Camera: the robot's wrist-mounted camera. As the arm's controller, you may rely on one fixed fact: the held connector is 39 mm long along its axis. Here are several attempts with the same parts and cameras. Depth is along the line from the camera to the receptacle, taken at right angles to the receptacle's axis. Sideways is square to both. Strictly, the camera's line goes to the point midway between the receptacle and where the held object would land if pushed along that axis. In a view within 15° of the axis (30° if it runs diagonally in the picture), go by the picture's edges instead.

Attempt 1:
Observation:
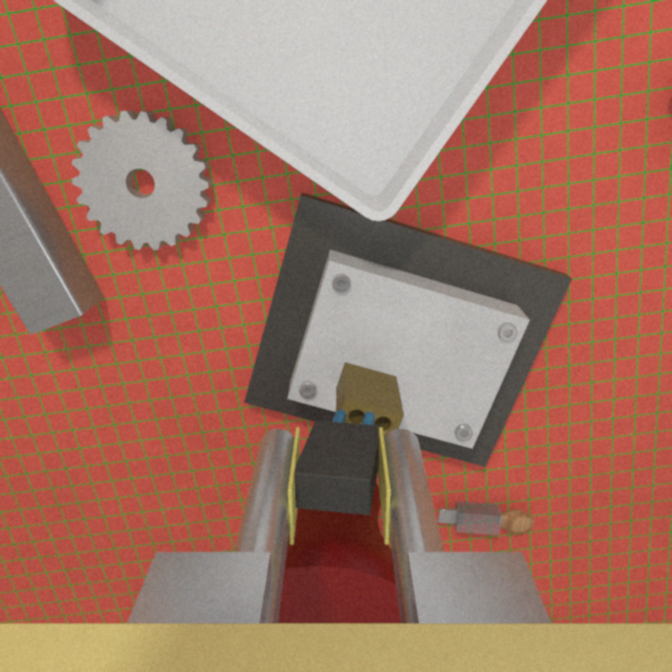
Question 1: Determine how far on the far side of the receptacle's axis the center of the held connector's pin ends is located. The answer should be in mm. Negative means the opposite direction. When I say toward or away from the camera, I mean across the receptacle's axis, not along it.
-5.0
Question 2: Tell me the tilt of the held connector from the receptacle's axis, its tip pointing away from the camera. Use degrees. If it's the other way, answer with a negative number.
+3
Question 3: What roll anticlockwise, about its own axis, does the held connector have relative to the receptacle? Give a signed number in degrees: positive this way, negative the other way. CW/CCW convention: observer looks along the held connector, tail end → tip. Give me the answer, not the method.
+17
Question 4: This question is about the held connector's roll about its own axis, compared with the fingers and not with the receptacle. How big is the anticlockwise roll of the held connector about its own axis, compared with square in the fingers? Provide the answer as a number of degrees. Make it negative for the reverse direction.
0
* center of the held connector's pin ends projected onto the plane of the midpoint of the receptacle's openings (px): [354, 406]
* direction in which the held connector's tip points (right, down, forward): [0.16, -0.33, 0.93]

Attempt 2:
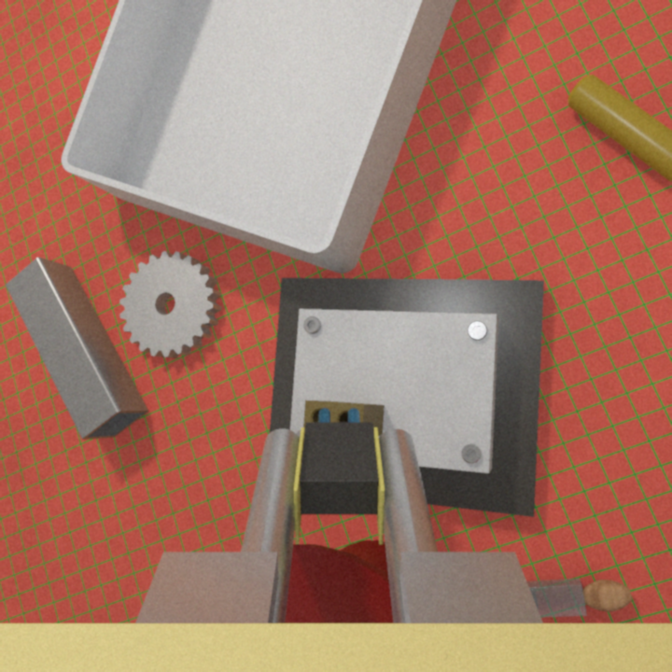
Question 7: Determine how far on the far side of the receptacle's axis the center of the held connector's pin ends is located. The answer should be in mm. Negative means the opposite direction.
-3.4
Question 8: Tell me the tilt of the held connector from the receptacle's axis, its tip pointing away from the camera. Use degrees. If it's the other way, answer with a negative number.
+16
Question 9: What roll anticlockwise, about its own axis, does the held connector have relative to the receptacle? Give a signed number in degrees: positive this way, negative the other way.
0
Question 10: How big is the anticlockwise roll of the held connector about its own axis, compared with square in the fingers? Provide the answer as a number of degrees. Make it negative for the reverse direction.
0
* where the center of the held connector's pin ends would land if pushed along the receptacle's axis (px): [344, 412]
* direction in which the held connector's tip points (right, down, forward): [0.00, -0.36, 0.93]

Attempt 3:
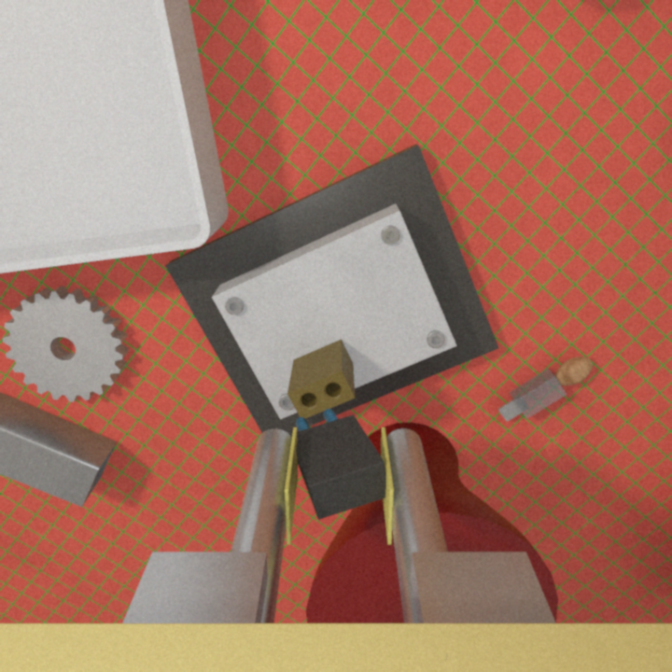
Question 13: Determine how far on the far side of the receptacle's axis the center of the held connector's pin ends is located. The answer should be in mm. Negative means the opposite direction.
+0.8
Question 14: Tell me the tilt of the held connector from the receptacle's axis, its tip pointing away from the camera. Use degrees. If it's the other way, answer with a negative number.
+5
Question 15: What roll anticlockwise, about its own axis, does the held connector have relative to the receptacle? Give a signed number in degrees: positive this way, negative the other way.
-13
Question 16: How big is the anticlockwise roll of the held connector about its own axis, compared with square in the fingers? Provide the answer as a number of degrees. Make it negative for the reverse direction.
+12
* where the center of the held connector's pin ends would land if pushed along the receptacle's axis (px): [316, 397]
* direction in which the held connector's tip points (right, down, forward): [-0.24, -0.29, 0.93]

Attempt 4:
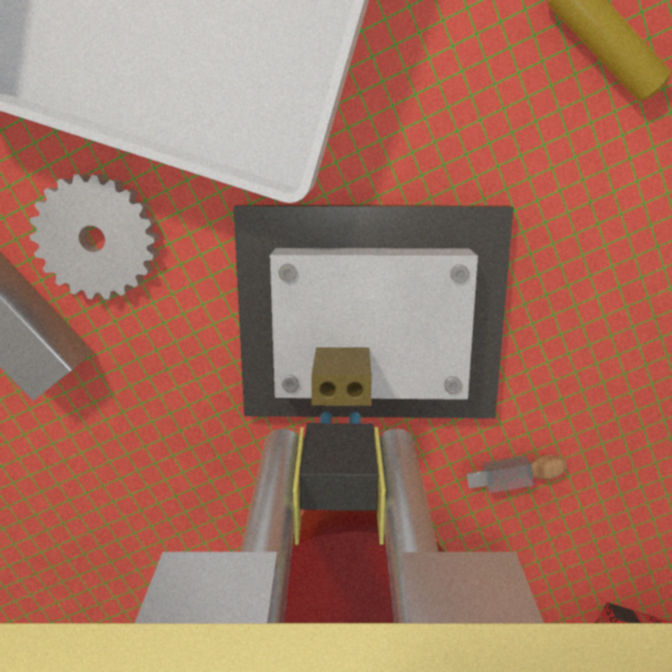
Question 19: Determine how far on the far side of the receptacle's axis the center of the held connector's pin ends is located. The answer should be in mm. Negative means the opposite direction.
+3.4
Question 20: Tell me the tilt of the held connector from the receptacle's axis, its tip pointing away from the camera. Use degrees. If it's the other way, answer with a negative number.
0
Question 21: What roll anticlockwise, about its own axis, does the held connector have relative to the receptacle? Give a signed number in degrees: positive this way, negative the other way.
0
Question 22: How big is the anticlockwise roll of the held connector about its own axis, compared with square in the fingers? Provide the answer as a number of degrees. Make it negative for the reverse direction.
0
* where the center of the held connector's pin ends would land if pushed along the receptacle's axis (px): [341, 401]
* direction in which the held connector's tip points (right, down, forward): [0.01, -0.30, 0.95]

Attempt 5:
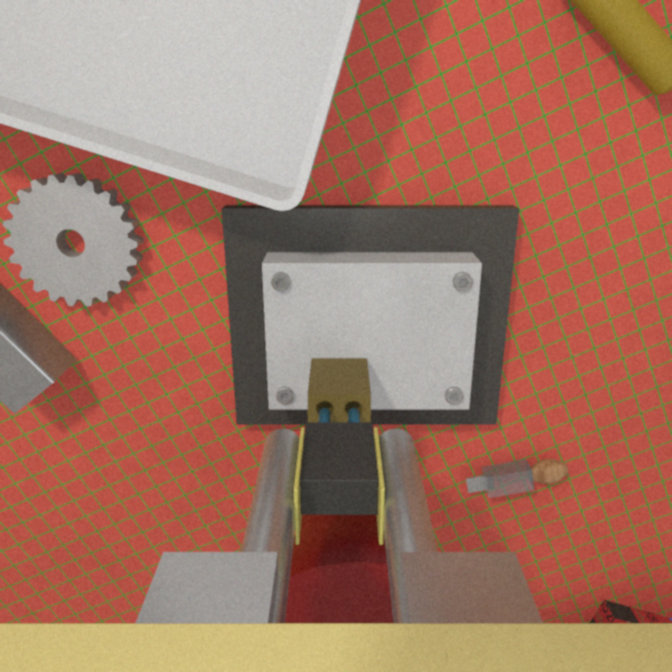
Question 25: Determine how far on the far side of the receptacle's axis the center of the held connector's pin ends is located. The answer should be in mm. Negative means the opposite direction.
0.0
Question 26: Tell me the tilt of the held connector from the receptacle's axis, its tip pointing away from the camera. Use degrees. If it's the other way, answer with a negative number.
0
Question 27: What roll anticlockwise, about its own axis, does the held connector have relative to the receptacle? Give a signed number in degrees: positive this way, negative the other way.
0
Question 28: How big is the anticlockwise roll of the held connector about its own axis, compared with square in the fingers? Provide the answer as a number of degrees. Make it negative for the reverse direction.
0
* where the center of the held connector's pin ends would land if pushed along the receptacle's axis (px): [339, 409]
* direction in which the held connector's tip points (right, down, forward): [0.00, -0.36, 0.93]

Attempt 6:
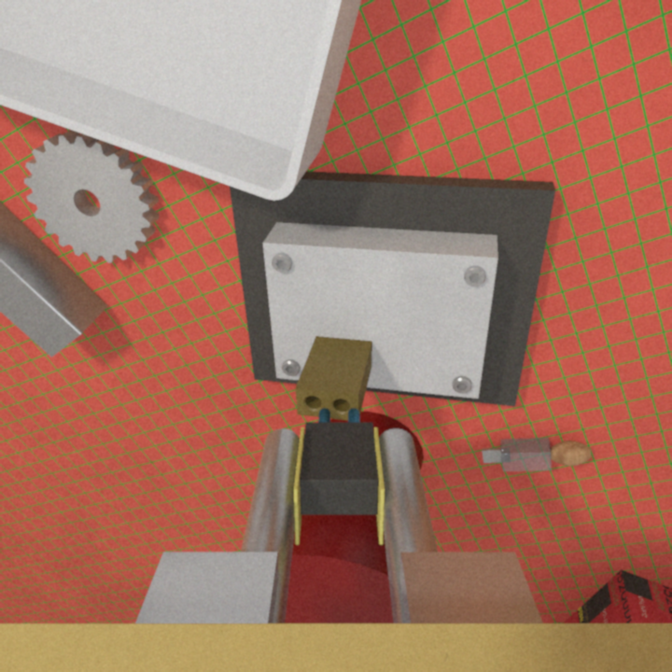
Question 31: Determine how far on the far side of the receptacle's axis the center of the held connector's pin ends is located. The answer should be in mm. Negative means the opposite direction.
+0.3
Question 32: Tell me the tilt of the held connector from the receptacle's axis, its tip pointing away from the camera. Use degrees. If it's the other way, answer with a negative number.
+16
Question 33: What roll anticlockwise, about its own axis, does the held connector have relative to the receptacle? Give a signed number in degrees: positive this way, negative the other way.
0
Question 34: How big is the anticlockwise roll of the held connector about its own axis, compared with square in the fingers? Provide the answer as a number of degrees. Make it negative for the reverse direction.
0
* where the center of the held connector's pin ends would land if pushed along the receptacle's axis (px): [340, 409]
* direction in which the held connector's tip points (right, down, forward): [0.00, -0.36, 0.93]

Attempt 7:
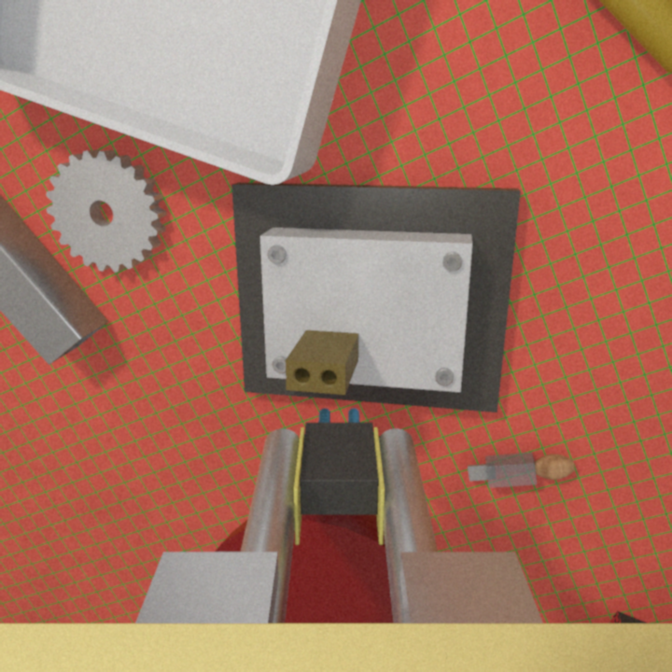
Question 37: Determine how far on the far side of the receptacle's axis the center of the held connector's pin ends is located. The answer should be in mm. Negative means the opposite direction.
+1.8
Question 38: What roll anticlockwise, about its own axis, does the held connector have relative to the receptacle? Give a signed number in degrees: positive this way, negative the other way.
0
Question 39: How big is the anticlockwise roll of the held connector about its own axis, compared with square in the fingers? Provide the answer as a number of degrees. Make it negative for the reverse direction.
0
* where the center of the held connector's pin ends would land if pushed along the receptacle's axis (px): [345, 397]
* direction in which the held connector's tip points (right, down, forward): [0.00, -0.36, 0.93]

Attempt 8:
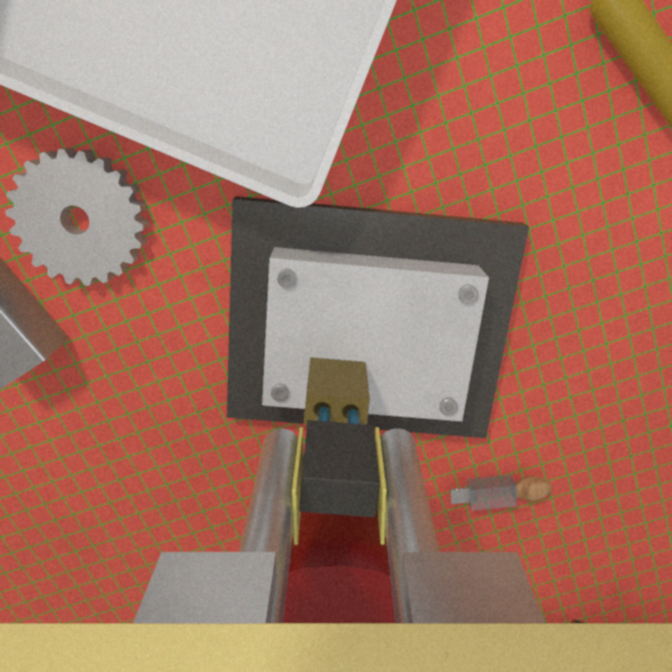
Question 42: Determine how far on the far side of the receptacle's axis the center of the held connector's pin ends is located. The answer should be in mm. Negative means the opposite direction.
-0.1
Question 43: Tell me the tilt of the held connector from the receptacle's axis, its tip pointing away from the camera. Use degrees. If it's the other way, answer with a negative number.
0
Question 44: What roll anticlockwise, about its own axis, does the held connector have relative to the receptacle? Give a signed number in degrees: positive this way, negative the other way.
0
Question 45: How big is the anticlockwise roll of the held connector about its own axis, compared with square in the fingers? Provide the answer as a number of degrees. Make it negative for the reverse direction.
-5
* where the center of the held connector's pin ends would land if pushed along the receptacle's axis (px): [338, 411]
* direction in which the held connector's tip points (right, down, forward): [0.00, -0.37, 0.93]
